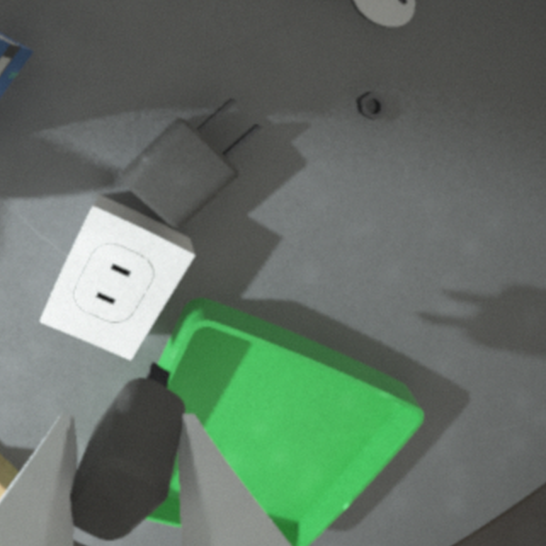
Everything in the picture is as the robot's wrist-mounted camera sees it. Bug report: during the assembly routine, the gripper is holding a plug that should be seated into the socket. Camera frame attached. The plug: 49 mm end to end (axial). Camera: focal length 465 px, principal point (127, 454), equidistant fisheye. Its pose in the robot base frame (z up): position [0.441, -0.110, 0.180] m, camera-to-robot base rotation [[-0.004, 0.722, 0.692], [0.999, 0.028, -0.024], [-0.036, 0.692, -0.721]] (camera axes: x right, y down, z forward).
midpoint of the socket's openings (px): (113, 284)
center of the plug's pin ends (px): (150, 381)
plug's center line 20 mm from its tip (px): (136, 425)
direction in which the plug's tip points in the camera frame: [0.22, -0.69, 0.69]
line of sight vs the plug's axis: 37 degrees
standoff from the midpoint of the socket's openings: 45 mm
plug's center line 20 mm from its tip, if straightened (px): (150, 425)
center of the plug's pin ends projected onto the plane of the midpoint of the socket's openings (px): (149, 314)
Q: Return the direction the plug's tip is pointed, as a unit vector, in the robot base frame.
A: [-0.02, 0.18, -0.98]
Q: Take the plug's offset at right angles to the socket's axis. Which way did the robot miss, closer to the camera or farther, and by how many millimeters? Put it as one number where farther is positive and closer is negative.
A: +11 mm
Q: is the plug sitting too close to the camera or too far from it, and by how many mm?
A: too far from the camera, 11 mm
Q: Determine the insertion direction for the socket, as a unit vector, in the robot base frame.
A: [0.00, 0.00, -1.00]
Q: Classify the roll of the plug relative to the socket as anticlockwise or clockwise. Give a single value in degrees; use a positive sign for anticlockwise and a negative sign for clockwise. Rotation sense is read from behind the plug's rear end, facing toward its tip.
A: -3
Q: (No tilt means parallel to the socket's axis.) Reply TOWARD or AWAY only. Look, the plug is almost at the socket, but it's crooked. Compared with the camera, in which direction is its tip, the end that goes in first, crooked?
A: TOWARD
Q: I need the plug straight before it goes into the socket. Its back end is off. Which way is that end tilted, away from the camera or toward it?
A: Away from the camera.
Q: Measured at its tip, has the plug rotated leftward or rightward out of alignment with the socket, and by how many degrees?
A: Rightward, 10°
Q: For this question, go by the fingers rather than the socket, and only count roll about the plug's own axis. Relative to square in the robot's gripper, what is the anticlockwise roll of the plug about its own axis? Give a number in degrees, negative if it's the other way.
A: -29
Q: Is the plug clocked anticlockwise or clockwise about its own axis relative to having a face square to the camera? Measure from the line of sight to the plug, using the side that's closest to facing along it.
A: clockwise
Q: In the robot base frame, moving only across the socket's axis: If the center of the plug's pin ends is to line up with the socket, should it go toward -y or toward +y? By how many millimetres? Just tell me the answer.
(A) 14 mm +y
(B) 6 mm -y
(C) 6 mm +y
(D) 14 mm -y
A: D
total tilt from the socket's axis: 11 degrees
